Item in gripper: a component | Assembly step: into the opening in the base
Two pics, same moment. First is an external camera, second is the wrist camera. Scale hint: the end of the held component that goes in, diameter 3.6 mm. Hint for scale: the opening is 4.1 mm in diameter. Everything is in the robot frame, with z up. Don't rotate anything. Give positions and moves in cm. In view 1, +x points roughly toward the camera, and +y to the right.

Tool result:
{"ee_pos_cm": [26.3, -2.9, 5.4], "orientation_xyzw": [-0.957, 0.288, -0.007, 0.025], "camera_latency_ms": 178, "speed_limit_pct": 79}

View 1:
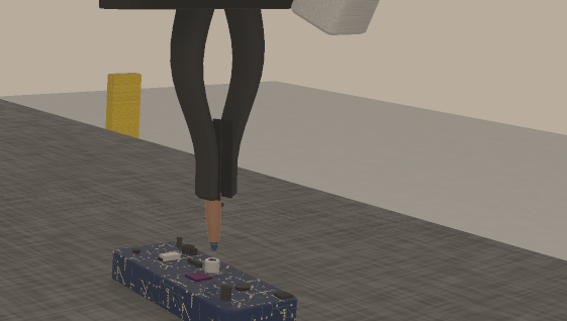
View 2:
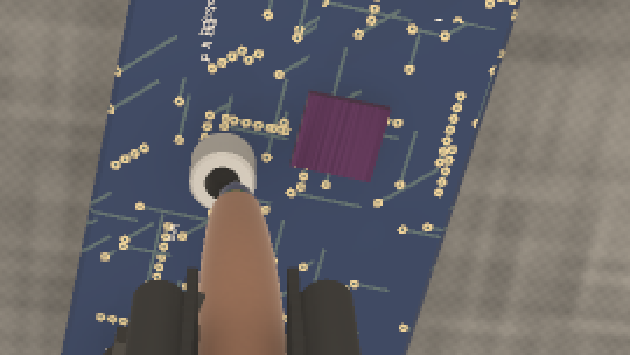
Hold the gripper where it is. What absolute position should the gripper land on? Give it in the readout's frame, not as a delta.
[26.3, -2.9, 5.4]
